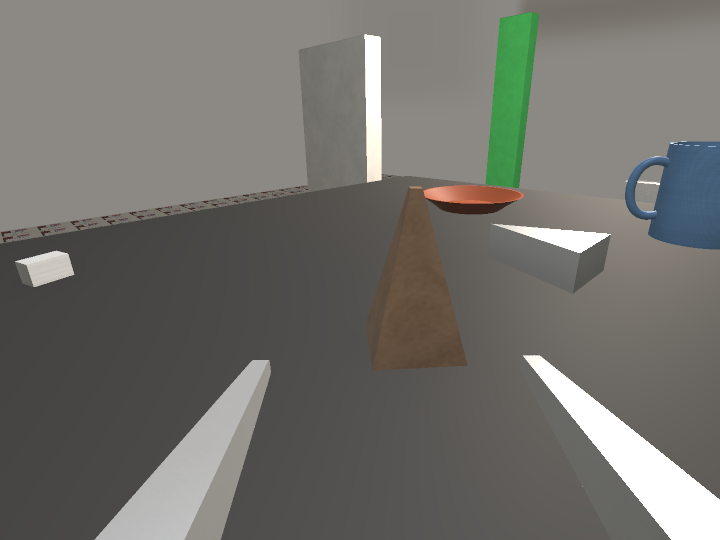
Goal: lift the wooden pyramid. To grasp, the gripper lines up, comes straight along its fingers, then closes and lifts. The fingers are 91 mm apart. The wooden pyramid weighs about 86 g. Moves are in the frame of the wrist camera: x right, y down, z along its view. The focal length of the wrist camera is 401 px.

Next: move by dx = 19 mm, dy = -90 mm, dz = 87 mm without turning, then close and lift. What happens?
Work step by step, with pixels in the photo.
Open fingertips: (335, 174) and (492, 170)
Their height above the table: 116 mm
Way in: clear.
Between the pads: nothing. They close 7 mm to the side of it.
Answer: The fingers miss it, and close on air.

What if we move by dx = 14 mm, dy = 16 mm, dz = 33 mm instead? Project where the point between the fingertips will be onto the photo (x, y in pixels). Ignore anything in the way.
(419, 382)

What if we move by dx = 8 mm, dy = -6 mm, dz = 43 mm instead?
(403, 330)

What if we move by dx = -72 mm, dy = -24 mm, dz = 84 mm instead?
(256, 286)

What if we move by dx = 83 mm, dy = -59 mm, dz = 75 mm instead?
(534, 225)

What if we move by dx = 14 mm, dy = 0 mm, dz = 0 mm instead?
(434, 363)

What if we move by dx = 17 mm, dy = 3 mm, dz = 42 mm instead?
(423, 348)

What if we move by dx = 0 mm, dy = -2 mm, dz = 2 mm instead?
(394, 358)

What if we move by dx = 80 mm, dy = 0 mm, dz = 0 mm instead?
(614, 363)
